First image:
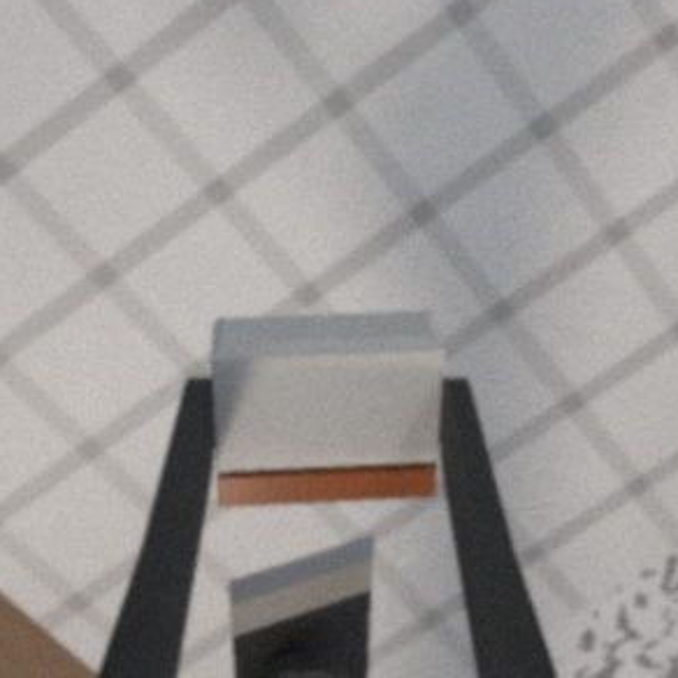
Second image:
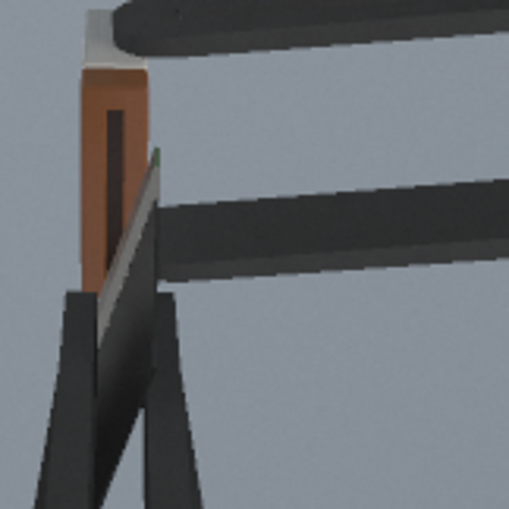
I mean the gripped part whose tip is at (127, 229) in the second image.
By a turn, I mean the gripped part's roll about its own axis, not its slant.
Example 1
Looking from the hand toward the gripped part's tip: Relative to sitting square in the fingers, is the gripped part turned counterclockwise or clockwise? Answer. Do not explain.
Clockwise
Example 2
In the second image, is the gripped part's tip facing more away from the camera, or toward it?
Away
